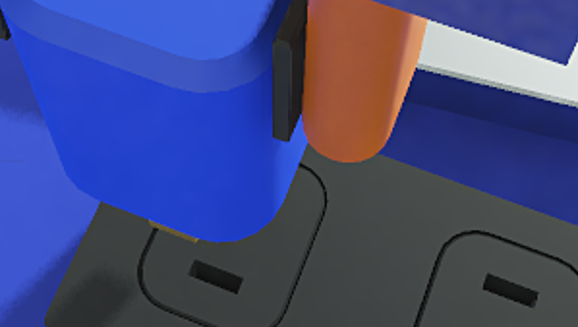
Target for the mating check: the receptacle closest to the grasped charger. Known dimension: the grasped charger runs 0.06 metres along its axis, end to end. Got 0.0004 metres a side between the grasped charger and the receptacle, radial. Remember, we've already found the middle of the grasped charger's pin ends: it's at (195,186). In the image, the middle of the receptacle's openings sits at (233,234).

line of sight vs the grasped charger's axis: 21 deg
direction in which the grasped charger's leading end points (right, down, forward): [0.00, 0.48, 0.88]
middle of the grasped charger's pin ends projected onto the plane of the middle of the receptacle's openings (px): (199,216)
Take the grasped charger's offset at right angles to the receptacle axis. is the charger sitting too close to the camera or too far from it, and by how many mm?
too far from the camera, 3.1 mm
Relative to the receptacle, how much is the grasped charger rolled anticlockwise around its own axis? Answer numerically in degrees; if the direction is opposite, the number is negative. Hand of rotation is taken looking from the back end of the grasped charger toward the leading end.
0
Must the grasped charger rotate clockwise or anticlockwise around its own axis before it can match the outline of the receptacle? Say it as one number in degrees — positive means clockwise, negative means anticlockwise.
0
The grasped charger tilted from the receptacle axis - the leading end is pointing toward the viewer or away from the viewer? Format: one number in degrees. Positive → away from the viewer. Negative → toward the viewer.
1
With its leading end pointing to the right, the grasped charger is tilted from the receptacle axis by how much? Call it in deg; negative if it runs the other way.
0
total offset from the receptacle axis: 5.4 mm
